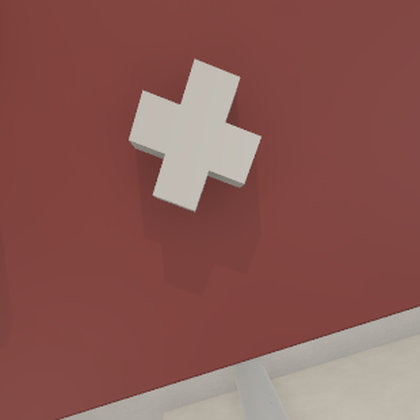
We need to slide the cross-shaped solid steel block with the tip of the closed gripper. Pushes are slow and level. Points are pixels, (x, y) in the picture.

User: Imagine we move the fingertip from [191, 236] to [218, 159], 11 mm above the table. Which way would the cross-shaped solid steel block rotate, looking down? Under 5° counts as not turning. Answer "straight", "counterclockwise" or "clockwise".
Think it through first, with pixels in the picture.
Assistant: In the picture, it goes mostly up.
The center of mass is at [195, 142].
The push's line passes right of the center of mass.
Pushing up, right of the center of mass, turns it counterclockwise.
Answer: counterclockwise
